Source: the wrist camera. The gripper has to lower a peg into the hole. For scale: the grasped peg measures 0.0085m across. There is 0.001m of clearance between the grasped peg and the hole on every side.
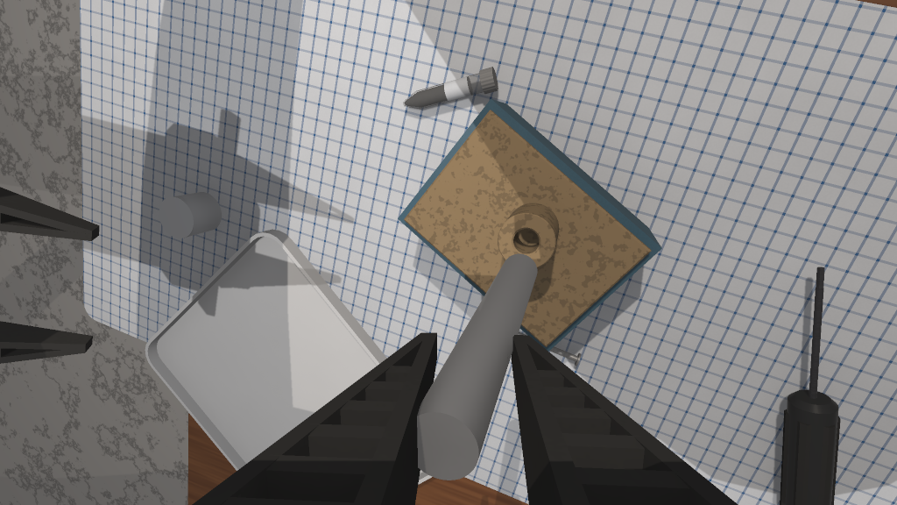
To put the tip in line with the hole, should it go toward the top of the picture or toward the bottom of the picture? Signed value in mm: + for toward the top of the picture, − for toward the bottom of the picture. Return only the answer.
-10.5

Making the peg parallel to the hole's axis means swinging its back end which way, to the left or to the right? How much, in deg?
0°

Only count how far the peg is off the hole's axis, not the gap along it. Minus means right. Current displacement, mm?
-6.5 mm
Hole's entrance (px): (526, 241)
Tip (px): (519, 270)
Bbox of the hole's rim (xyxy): [513, 229, 539, 254]
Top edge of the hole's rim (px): (526, 229)
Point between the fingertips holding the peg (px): (474, 346)
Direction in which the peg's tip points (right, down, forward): [0.27, -0.25, 0.93]
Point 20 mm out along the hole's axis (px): (519, 254)

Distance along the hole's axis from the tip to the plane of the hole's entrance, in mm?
Can't tell exactly from nearly end-on: probably 62 to 82 mm. A side view would settle it.
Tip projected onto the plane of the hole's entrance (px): (543, 217)
